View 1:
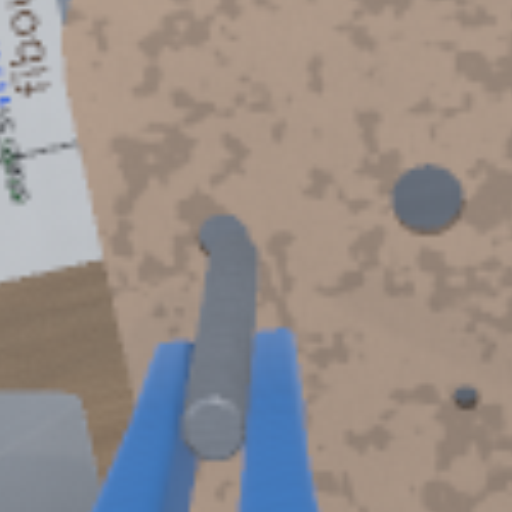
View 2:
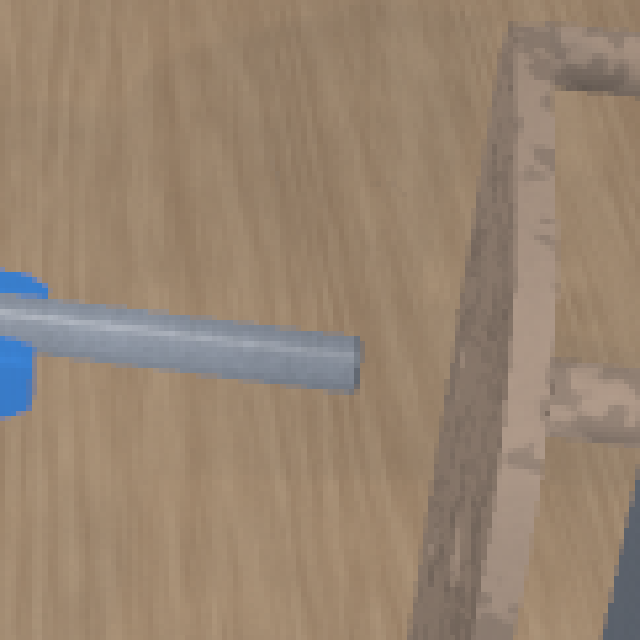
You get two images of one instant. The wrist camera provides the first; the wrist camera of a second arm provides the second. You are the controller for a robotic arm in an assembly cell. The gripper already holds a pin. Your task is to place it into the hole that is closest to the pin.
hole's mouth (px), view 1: [223, 238]
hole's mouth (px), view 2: [461, 368]
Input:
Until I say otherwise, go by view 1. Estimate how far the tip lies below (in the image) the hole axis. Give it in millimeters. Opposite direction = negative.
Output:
-0.3
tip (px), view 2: [360, 365]
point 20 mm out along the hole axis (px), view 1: [214, 295]
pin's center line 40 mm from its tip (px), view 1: [218, 396]
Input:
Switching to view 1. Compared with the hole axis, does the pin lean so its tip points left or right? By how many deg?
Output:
left, 0.2°
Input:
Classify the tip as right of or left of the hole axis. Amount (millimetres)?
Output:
right, 1.3 mm
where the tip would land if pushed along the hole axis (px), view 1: [236, 236]
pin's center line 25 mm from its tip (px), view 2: [55, 327]
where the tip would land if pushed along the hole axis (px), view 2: [461, 378]
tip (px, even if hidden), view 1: [234, 257]
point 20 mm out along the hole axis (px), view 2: [215, 337]
